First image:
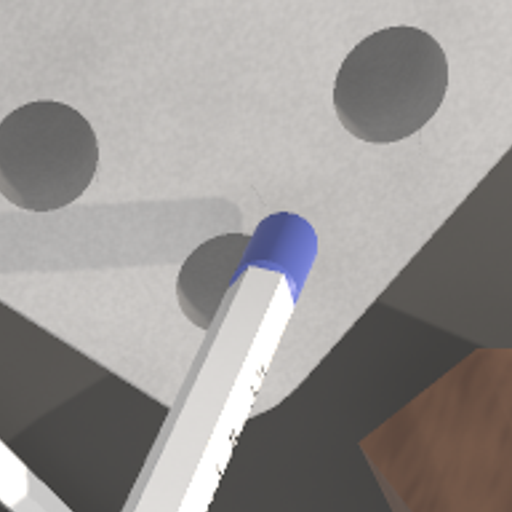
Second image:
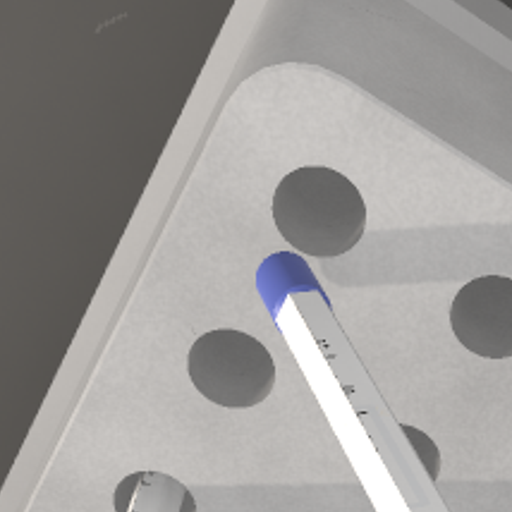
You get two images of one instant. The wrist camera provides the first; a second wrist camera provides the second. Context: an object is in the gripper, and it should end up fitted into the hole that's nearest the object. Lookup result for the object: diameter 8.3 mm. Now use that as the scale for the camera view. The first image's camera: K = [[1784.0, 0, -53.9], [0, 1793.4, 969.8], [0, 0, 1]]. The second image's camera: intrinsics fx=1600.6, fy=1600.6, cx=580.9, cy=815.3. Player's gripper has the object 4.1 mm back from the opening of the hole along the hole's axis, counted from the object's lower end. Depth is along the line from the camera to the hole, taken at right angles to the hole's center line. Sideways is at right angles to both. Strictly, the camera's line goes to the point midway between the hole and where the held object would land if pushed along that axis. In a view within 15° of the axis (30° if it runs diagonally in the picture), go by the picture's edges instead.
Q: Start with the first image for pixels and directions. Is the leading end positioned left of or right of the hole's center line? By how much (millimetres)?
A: 8.2 mm right
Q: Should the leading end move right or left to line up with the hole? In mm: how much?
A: 8.2 mm left
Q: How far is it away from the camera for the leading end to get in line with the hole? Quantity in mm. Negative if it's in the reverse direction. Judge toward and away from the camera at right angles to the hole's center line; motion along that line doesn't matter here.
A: 5.3
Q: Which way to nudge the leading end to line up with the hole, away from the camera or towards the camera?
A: Away
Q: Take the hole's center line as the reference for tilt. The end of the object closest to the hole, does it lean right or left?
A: It leans right.
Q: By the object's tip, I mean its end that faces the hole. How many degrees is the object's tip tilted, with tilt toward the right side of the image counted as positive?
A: 19°
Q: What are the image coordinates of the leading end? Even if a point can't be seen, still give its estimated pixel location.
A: (286, 240)
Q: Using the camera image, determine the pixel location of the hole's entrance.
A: (228, 284)
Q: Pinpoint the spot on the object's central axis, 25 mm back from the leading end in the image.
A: (239, 344)
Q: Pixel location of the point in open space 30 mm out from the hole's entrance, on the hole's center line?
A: (257, 410)
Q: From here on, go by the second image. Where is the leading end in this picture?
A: (282, 276)
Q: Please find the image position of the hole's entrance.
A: (319, 212)
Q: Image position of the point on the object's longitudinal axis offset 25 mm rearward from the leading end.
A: (323, 349)
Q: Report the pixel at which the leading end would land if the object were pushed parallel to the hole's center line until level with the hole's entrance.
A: (285, 264)
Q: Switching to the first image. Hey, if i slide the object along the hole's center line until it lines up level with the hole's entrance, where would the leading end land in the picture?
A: (282, 225)
